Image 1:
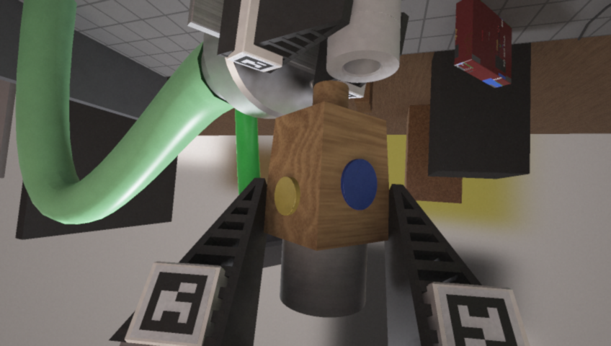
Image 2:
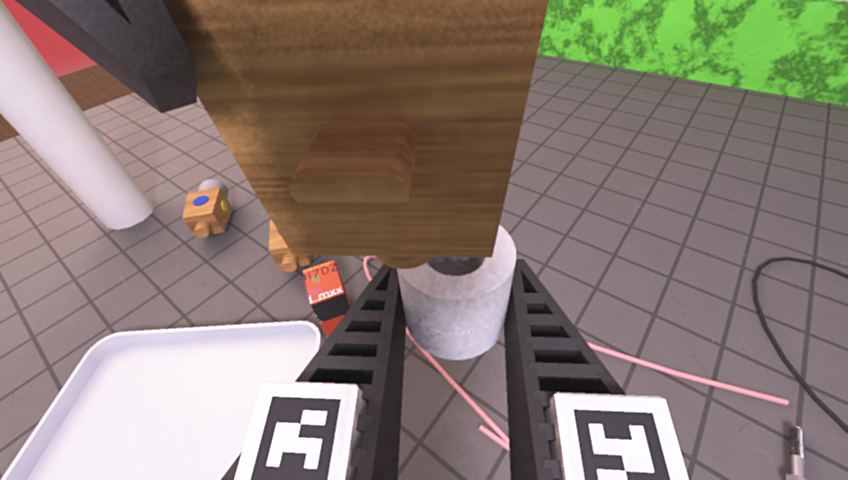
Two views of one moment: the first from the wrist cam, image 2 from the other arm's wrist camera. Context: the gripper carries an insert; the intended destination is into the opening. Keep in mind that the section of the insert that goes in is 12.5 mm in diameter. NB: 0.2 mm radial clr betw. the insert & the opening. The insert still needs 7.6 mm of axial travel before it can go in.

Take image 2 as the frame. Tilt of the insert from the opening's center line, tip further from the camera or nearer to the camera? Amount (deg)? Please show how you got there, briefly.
Tip at (406, 244)
30 mm back along its center line: (385, 81)
If it were straight, that would be at (385, 81)
The difference has a component of 0.3 px nearer to the camera
At about 3.21 px/mm, that's 0.3 / 3.21 = 0.1 mm
Its tail end leans asin(0.1 / 30) = 0° that way
=> 0°
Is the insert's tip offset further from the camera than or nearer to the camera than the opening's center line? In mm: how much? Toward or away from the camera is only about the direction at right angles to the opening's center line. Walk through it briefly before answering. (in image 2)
Image 2: tip at (406, 244), opening at (454, 250)
Image 1: tip at (331, 87), opening at (361, 68)
Let g be the gap along the axis, d the offset away from image 2's camera, and s the offset to the right in image 2
s ≈ -9.5 mm
In image 2 it looks 1.0 mm out along the axis: 0.68 g + 0.73 d + 0.07 s = 1.0
In image 1 it looks 5.7 mm out along the axis: 0.91 g - 0.3 d + 0.29 s = 5.7
Solving: g = 7.7 mm, d = -4.9 mm
=> Nearer, 4.9 mm
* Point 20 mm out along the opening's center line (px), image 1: (359, 124)
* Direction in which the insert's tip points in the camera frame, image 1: [0.05, -1.00, 0.05]
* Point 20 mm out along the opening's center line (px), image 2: (455, 170)
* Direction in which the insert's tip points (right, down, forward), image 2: [0.05, 0.70, 0.71]
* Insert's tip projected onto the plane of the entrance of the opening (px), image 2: (409, 270)
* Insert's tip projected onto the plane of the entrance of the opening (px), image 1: (332, 66)
